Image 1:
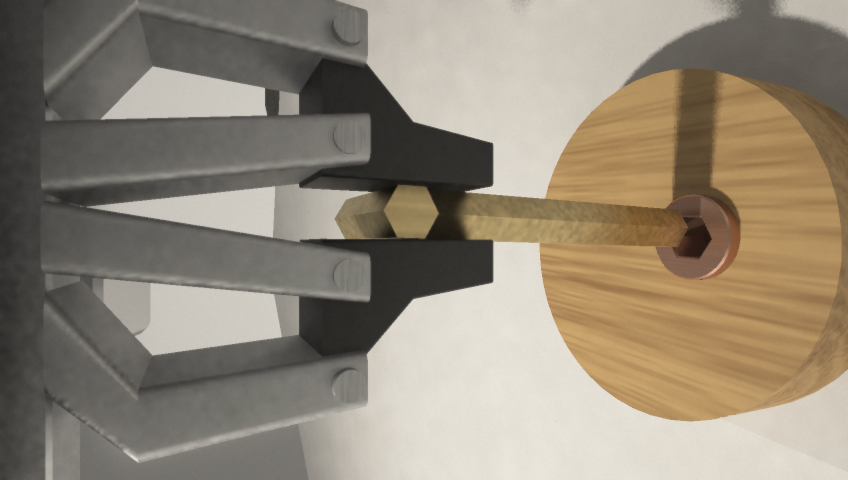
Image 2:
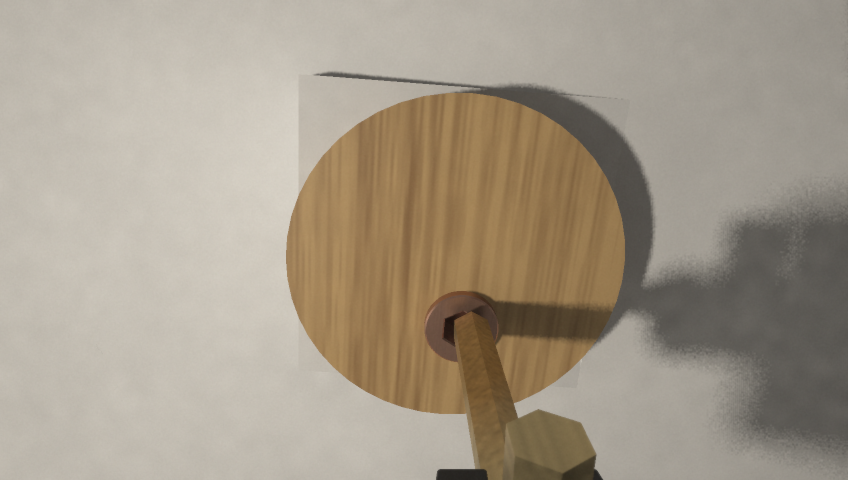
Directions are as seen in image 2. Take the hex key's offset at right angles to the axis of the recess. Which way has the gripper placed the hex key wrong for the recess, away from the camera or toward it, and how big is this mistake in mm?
Toward the camera, 1.9 mm.
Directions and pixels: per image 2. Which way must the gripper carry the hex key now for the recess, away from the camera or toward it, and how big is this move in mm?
Away from the camera, 1.9 mm.
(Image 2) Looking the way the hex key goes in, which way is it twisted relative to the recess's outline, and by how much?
Counterclockwise, 4.2°
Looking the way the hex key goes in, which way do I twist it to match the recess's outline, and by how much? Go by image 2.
Clockwise, 4.2°
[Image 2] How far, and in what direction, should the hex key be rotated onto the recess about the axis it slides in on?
4.2 degrees clockwise
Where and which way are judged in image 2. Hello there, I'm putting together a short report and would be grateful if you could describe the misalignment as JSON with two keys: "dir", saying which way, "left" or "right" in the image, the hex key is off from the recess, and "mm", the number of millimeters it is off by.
{"dir": "right", "mm": 2.4}
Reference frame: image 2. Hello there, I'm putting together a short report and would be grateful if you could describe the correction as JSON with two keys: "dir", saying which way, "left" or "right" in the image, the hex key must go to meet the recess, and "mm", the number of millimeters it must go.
{"dir": "left", "mm": 2.4}
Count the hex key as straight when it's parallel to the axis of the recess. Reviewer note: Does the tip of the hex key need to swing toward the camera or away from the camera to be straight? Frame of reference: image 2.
The tip needs to swing 2.5° away from the camera.
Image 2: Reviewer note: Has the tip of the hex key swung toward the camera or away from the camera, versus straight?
The tip has swung 2.5° toward the camera.
